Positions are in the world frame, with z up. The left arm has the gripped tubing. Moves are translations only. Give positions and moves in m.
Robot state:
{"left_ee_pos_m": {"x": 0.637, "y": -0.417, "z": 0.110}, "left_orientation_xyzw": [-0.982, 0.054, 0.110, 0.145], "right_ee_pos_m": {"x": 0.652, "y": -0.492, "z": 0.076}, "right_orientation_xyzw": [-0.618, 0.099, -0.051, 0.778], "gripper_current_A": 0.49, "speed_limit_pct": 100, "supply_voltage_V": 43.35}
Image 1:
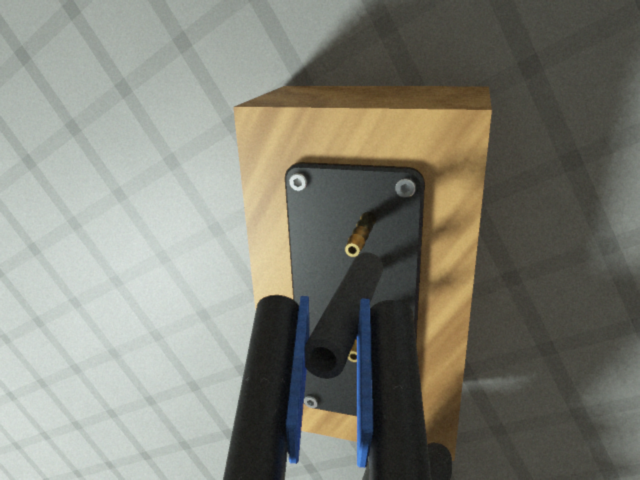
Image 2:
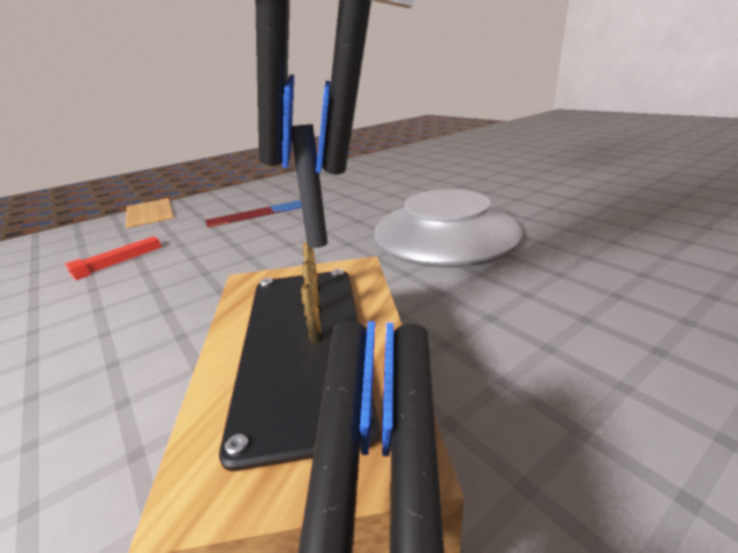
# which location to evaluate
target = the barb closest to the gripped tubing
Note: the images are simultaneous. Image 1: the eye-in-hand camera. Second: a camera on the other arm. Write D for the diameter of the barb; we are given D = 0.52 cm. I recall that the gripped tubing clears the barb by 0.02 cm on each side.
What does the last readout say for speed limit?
100%

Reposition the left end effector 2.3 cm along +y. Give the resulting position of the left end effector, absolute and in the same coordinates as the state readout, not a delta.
{"x": 0.637, "y": -0.394, "z": 0.110}

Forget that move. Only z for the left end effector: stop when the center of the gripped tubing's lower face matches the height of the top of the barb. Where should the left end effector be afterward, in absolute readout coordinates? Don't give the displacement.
{"x": 0.637, "y": -0.417, "z": 0.109}
